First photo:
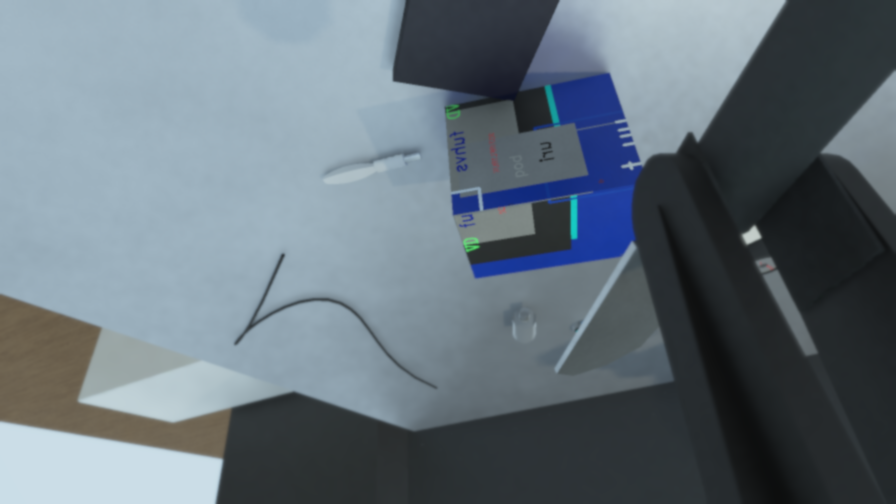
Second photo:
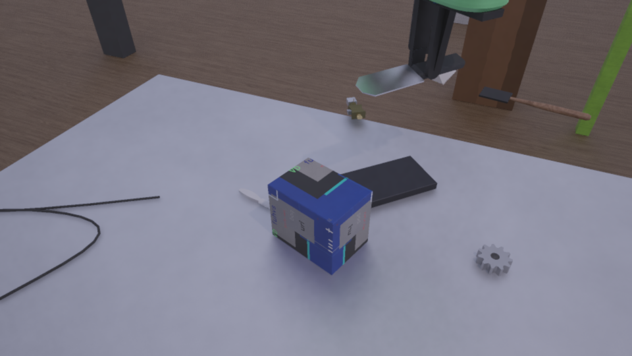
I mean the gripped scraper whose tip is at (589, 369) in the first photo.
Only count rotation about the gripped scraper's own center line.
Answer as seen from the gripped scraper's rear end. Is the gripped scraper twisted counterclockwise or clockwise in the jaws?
counterclockwise

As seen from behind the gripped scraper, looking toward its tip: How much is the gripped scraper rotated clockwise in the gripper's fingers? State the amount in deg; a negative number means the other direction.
-16
